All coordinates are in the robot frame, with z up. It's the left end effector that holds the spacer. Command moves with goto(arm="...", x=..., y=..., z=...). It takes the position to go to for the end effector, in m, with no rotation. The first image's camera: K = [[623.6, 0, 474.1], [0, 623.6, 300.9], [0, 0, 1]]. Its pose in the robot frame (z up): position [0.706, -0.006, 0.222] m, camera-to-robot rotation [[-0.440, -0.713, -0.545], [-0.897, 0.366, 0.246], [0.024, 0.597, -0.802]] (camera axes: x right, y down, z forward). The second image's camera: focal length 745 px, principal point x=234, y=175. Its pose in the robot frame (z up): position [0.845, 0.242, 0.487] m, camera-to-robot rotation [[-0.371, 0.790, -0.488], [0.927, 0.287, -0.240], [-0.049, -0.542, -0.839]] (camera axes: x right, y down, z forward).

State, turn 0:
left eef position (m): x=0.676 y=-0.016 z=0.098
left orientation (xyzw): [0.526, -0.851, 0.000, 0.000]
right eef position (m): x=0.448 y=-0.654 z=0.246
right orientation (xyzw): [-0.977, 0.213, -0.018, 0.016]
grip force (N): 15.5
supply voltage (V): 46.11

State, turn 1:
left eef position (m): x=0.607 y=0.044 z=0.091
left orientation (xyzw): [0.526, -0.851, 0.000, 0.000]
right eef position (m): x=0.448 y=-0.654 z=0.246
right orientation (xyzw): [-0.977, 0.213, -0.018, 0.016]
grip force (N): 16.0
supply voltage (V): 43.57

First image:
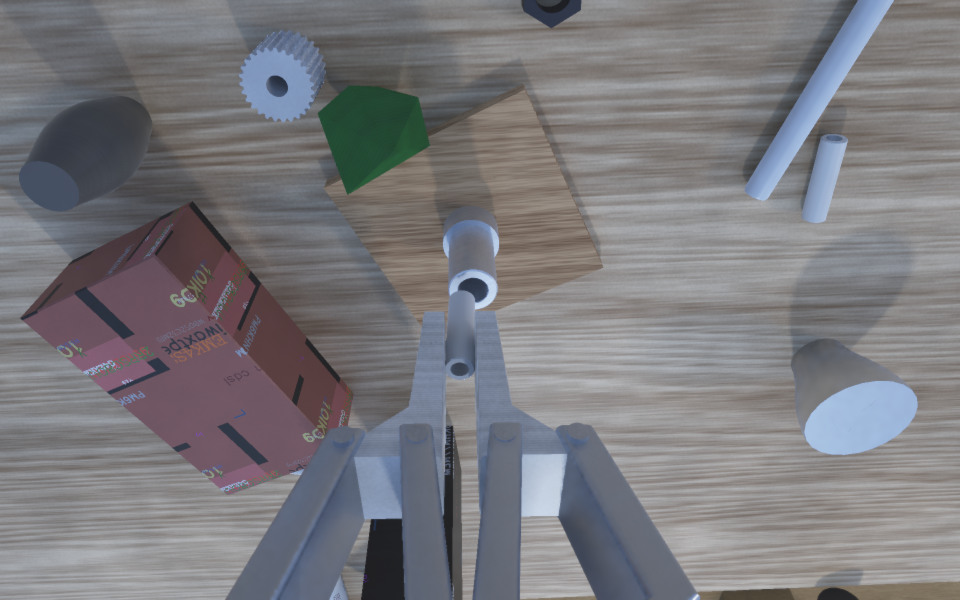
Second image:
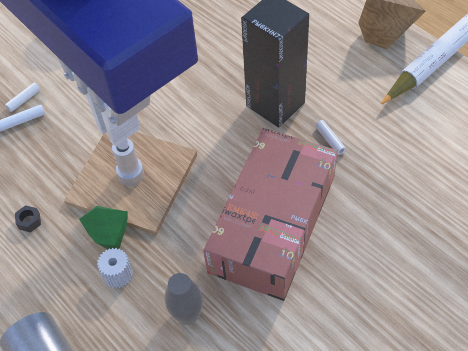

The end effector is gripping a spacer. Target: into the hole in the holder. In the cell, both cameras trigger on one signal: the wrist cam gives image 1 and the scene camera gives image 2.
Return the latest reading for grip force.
16.0 N

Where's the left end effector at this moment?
x=0.607 y=0.044 z=0.091

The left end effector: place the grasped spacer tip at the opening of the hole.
goto(arm="left", x=0.605, y=0.041, z=0.085)
